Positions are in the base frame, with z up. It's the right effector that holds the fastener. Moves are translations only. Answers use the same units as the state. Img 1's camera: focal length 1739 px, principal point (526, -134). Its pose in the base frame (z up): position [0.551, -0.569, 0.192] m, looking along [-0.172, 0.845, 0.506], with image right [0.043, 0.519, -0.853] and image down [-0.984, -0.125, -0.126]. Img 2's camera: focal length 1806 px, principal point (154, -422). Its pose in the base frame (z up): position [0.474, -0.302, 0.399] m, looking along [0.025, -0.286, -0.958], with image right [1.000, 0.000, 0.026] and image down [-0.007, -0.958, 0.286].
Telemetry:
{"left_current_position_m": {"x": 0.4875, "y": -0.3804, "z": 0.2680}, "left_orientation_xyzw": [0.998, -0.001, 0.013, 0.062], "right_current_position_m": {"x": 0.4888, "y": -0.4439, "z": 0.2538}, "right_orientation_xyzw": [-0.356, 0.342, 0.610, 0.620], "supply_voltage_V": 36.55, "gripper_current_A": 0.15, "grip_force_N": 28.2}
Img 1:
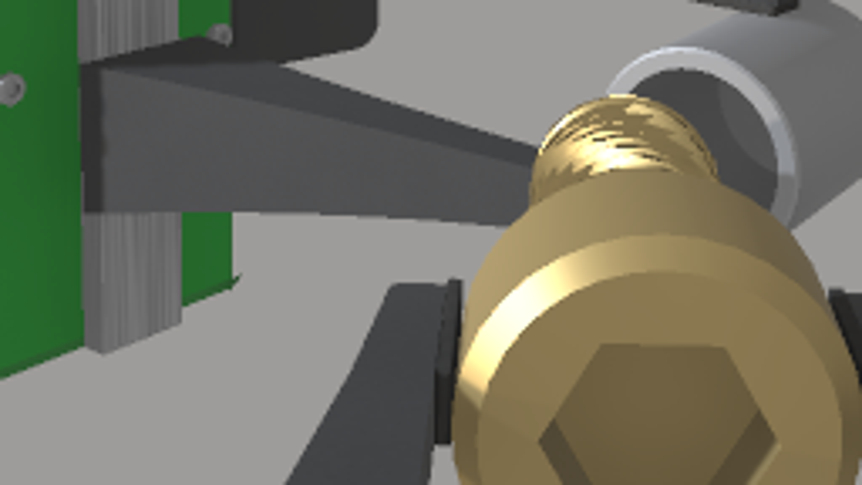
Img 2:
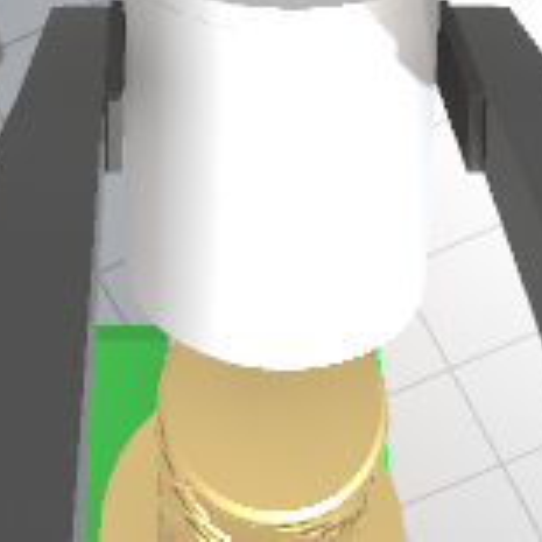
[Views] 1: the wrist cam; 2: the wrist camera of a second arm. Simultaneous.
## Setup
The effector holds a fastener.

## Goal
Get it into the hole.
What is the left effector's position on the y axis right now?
-0.3804 m
